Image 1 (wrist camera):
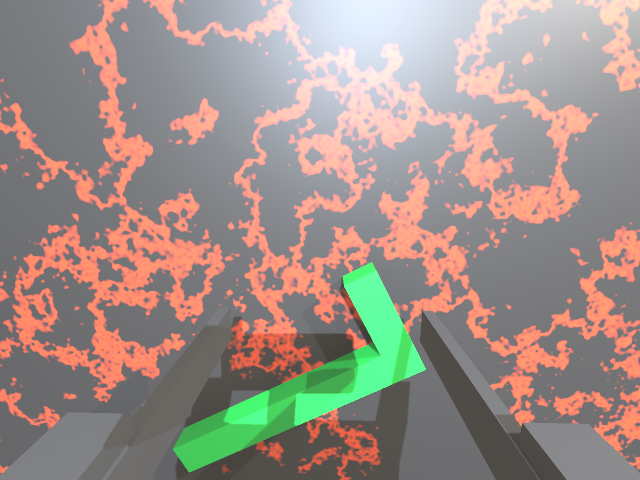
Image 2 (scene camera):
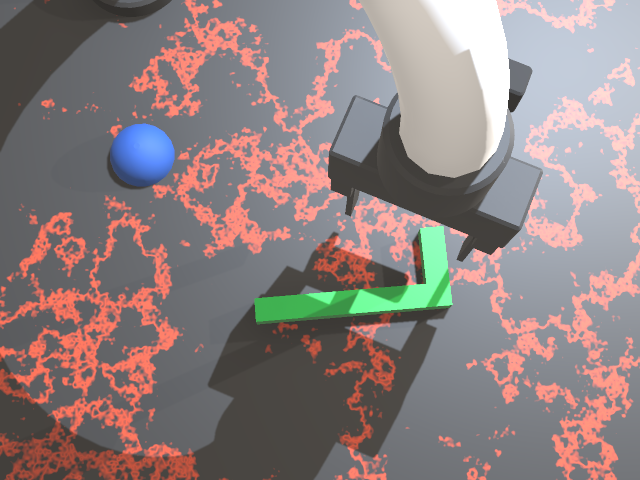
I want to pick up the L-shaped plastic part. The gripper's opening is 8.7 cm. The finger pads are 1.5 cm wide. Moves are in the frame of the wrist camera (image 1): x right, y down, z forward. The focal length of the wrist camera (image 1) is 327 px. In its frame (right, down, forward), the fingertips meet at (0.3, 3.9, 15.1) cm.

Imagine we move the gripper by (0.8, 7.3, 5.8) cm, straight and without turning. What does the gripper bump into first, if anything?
The L-shaped plastic part

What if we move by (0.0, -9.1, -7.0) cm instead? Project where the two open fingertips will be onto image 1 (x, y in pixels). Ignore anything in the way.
(154, 26) and (509, 26)
